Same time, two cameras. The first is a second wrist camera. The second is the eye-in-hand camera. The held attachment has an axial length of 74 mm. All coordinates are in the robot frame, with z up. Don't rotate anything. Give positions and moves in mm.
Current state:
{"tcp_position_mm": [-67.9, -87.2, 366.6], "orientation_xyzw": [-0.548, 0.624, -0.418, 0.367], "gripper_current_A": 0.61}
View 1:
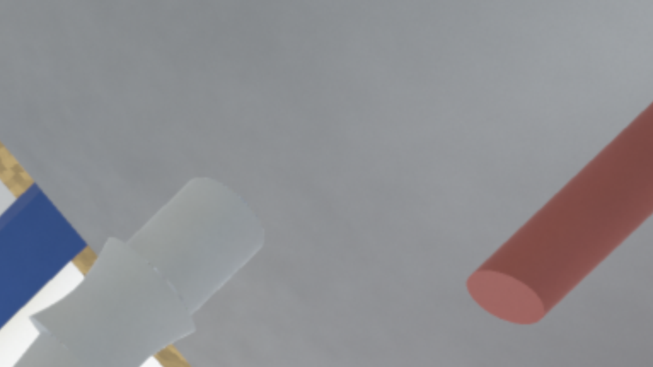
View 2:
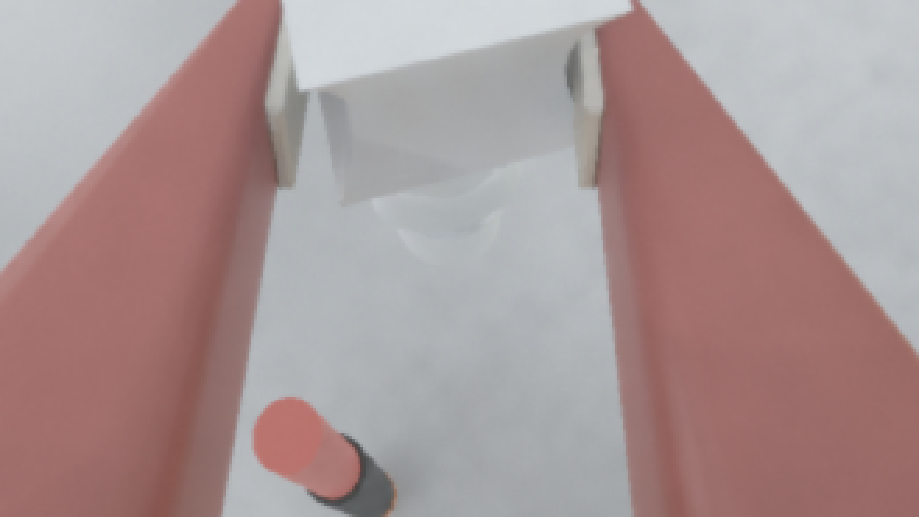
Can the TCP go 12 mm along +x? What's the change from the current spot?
[12.0, 0.0, 0.0]
